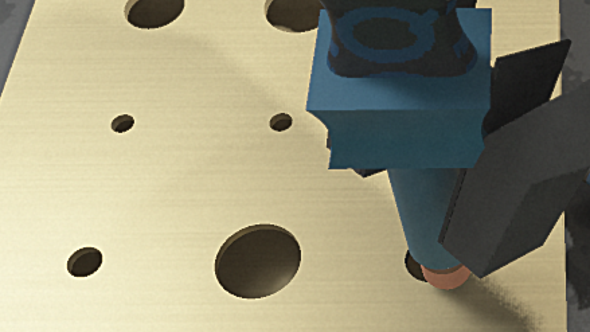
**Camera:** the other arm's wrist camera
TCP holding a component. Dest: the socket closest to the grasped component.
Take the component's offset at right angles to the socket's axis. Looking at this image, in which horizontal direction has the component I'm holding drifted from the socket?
To the right.
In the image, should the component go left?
Yes
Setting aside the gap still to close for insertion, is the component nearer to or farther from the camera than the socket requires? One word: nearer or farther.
nearer
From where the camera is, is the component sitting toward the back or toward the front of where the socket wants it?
front
